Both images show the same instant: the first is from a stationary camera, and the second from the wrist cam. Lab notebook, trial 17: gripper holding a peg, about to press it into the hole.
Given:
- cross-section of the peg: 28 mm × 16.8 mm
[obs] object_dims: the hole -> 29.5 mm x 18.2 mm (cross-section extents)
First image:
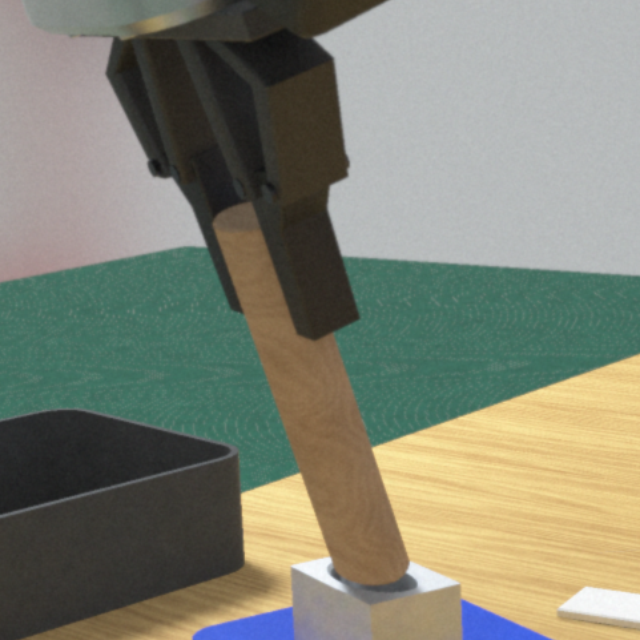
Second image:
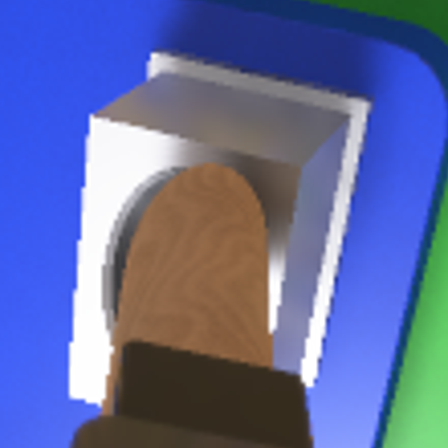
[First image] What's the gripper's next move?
Tilt the peg's rear end 15 deg right and 9 deg to the far side, pivoting on its tip. Roll it 5 deg counterclockwise, as seen from its rear end. Shift the peg 5.9 mm to the far side. Then push it straight in.
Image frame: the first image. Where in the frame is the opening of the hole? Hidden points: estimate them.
[373, 574]
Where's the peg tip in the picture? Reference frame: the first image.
[371, 564]
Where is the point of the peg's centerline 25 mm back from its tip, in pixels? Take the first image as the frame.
[341, 477]
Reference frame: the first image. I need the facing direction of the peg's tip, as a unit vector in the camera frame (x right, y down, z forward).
[0.33, 0.89, 0.31]
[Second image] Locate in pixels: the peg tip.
[194, 274]
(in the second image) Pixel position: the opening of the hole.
[175, 290]
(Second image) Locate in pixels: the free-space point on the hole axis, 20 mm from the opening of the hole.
[117, 351]
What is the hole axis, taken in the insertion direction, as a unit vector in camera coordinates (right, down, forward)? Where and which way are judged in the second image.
[0.32, -0.52, 0.79]
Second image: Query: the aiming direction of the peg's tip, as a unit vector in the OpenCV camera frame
[0.02, -0.59, 0.81]
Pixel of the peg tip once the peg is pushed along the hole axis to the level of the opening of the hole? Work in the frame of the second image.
[206, 261]
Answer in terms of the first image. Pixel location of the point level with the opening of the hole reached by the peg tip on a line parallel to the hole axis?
[372, 582]
